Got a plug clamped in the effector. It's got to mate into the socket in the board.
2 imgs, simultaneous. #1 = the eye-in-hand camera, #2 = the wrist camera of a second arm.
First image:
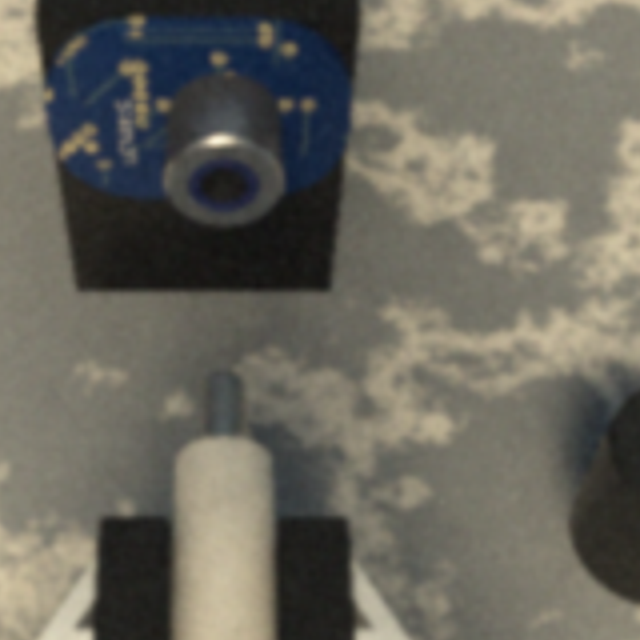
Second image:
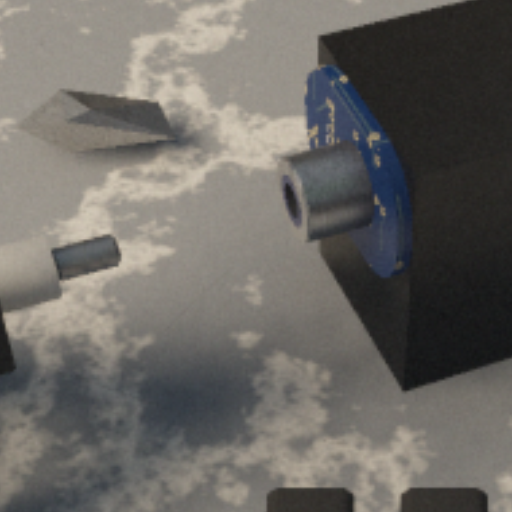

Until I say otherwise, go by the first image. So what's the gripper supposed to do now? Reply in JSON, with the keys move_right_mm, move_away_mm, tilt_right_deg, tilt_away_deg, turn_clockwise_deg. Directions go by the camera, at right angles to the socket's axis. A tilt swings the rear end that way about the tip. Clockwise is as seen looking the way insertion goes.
{"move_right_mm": 0.0, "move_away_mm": 0.0, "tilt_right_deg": 0, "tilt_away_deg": 0, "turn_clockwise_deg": 0}
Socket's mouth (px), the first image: x=223, y=185
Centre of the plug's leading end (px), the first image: x=223, y=381
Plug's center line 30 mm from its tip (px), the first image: x=223, y=624
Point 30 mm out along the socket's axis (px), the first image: x=223, y=376
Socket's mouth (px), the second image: x=291, y=201
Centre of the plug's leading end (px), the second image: x=117, y=248
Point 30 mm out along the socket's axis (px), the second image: x=121, y=247
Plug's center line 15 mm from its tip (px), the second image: x=28, y=273
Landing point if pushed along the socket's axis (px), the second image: x=291, y=201
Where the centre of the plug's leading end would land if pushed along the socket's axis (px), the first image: x=224, y=185
